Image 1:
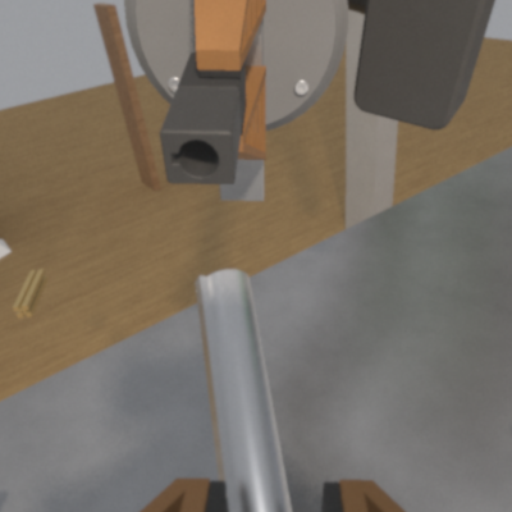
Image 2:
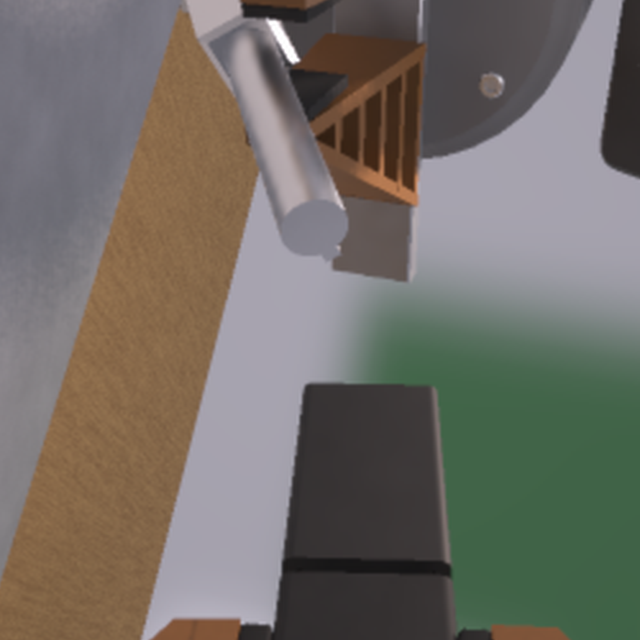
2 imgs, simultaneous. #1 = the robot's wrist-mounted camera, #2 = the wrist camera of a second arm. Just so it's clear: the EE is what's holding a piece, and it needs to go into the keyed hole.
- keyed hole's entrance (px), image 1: (198, 159)
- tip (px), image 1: (226, 282)
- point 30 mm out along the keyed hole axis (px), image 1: (176, 248)
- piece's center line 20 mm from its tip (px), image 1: (243, 389)
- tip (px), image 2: (314, 228)
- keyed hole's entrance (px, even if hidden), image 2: (369, 446)
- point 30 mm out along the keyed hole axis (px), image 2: (372, 291)
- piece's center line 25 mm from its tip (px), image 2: (275, 121)
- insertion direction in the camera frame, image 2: [-0.02, 0.48, -0.88]
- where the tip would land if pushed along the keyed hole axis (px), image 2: (293, 374)
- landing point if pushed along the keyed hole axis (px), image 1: (237, 189)
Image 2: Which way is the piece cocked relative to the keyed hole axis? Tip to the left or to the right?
right
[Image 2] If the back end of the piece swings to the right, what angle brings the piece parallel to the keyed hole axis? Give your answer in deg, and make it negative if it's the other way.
16
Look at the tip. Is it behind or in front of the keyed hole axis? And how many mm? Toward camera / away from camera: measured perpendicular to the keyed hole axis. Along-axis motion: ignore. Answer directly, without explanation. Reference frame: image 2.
8 mm in front
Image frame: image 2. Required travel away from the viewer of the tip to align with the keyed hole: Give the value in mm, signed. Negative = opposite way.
8
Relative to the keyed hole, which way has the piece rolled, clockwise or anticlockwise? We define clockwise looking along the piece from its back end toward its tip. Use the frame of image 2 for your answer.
clockwise
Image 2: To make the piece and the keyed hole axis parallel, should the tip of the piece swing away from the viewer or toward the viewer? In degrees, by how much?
10° toward
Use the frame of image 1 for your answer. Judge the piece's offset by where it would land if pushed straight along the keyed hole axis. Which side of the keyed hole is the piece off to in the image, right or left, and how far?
Right, 9 mm
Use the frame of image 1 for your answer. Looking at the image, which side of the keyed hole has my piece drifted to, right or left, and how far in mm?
Right, 9 mm
